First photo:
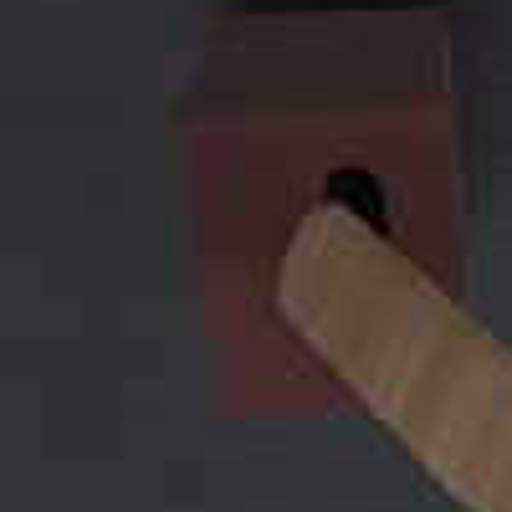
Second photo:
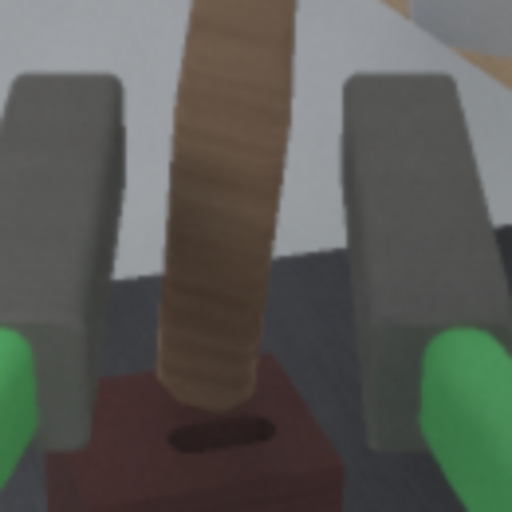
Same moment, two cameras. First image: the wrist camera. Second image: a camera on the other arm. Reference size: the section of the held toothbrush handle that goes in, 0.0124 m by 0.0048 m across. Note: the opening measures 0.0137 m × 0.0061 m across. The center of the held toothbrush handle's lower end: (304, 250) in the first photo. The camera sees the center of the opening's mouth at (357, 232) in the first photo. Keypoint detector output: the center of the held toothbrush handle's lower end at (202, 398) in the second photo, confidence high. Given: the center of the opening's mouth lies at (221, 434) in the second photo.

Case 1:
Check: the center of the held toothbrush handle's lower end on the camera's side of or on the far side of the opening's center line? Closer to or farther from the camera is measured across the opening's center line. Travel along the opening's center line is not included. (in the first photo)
Far side
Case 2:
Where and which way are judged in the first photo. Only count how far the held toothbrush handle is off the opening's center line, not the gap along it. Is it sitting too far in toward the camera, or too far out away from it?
Too far out away from it
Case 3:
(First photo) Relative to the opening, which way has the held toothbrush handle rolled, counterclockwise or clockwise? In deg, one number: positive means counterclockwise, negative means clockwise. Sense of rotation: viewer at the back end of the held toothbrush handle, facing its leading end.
-31
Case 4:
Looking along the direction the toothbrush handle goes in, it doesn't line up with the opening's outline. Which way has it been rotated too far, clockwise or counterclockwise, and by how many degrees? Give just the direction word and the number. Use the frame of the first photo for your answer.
clockwise 31
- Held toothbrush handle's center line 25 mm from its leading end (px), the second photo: (216, 265)
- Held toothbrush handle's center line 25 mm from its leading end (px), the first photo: (388, 332)
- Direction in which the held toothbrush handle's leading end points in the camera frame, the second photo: [-0.07, 0.70, 0.71]
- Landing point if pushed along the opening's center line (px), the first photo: (305, 244)
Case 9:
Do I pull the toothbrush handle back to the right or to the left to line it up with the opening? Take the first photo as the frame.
right
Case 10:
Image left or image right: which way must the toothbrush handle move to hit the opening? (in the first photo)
Image right
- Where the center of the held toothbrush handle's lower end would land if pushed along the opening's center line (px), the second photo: (202, 412)
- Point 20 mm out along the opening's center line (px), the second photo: (223, 290)
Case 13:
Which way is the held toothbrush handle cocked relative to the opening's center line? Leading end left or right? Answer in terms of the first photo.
Left
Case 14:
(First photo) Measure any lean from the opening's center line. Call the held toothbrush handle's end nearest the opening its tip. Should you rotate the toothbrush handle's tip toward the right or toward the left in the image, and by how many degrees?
Toward the right, 20°
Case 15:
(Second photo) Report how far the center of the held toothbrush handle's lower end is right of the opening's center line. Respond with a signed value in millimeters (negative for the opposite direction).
-2.4
